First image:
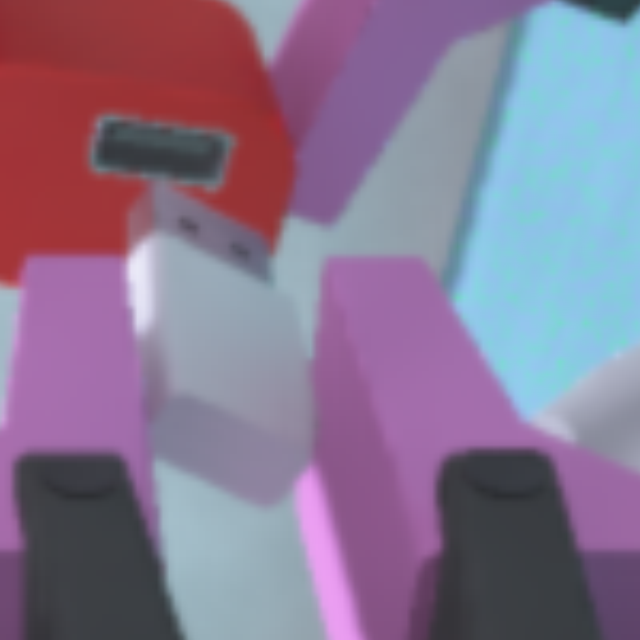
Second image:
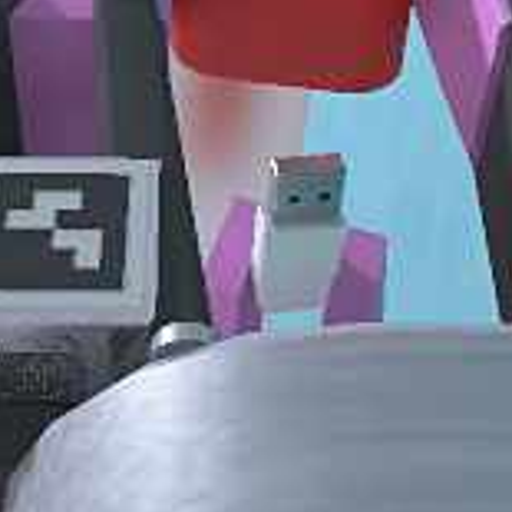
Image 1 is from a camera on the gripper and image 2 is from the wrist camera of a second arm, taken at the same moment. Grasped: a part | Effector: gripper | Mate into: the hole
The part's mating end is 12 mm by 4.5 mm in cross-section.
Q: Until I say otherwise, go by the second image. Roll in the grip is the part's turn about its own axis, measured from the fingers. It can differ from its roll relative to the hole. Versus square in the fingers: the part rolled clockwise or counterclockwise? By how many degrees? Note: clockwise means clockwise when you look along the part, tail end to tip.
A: 29° clockwise
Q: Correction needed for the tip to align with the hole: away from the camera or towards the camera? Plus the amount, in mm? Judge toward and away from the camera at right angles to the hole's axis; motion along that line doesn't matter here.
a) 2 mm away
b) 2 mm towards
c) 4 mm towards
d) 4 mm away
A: a
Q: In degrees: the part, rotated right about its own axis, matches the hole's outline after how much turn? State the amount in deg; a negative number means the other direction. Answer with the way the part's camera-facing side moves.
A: -19
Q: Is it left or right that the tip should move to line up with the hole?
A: Left
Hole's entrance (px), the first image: (160, 151)
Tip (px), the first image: (196, 226)
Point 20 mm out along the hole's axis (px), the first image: (178, 245)
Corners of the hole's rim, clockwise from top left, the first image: (102, 118), (229, 137), (217, 184), (92, 165)
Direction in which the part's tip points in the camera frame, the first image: [0.05, -0.58, 0.81]
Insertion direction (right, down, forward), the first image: [0.02, -0.55, 0.83]
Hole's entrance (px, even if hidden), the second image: (310, 66)
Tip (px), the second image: (309, 164)
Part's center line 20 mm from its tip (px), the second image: (297, 244)
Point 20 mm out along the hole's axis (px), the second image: (300, 161)
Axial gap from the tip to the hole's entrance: 19 mm
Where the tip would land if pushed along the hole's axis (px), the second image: (319, 73)
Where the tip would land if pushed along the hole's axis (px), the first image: (178, 139)
